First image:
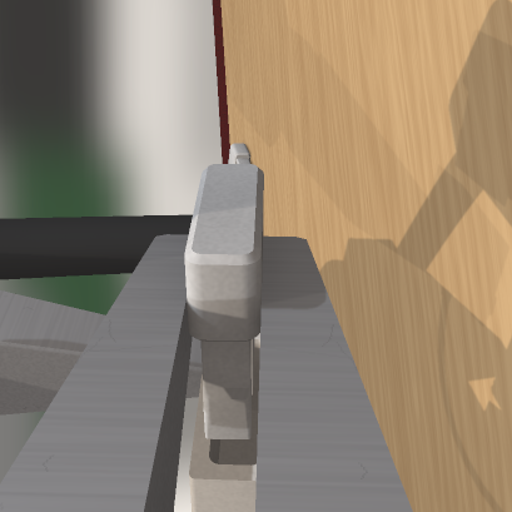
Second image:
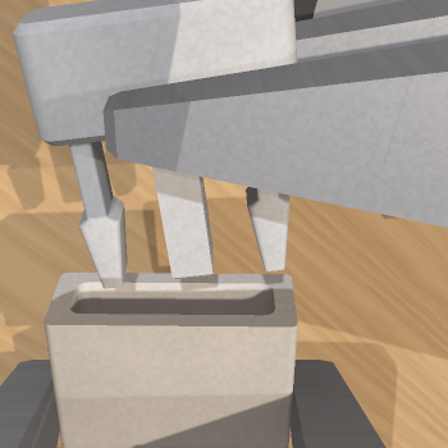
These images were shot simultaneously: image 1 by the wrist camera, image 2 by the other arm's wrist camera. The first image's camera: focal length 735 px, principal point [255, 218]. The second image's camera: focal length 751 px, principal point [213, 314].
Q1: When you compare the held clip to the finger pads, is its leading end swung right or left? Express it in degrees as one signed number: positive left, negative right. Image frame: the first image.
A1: -1
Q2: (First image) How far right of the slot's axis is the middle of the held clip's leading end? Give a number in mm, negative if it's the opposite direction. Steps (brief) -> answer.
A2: Leading end at [232, 386], slot at [239, 396]
Gap along the axis ≈ 5.8 mm
Pushed straight in, it lands at [232, 409]
Its miss has a component of 7.2 px left
Scale that way ≈ 5.71 px/mm
Offset = 7.2 / 5.71 = 1.3 mm
Answer: -1.3
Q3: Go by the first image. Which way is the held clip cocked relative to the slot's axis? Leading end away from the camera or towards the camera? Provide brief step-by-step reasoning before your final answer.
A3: Leading end at [232, 386]
30 mm back along its center line: [228, 230]
If it were straight, that would be at [229, 244]
The difference has a component of 15.0 px away from the camera
At about 4.02 px/mm, that's 15.0 / 4.02 = 3.7 mm
Its rear end leans asin(3.7 / 30) = 7° that way, so its leading end points towards the camera
Answer: Towards
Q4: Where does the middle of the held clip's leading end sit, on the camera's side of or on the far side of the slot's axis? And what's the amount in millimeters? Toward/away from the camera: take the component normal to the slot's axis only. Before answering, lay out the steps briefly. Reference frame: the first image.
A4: The first image: leading end at [232, 386], slot at [239, 396]
The second image: leading end at [193, 266], slot at [173, 298]
Let g be the gap along the axis, d the offset away from the first image's camera, and s the offset to the right in the first image
s ≈ -1.3 mm
In the first image it looks 1.6 mm out along the axis: 0.66 g + 0.75 d + 0.01 s = 1.6
In the second image it looks 2.9 mm across the axis (right is positive): -1.0 d + 0.01 s = 2.9
Solving: g = 5.8 mm, d = -2.9 mm
Answer: Camera's side, 2.9 mm
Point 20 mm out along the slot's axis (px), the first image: [238, 311]
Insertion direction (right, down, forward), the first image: [-0.01, 0.82, 0.57]
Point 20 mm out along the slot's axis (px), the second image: [168, 164]
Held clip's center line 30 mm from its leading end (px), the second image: [157, 41]
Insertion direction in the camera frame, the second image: [0.00, 0.84, 0.54]
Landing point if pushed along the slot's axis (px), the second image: [194, 302]
